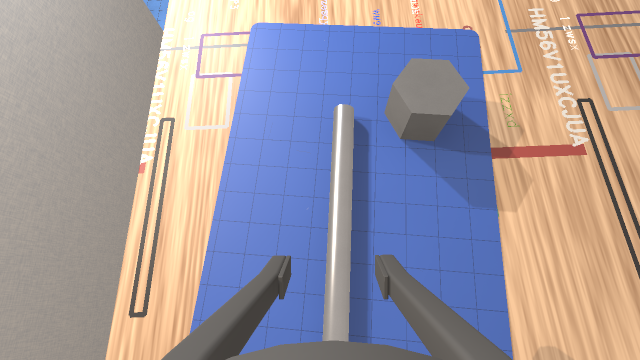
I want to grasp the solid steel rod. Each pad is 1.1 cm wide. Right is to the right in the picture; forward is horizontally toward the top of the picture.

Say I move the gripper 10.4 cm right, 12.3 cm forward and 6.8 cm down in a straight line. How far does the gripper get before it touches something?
About 15.9 cm
